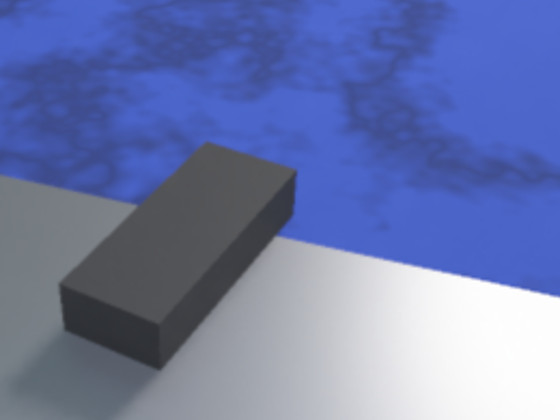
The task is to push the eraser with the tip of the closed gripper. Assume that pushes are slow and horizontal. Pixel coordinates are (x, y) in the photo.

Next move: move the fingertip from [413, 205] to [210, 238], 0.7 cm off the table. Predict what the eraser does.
It slides, and turns counterclockwise by about 25° (seen from above).
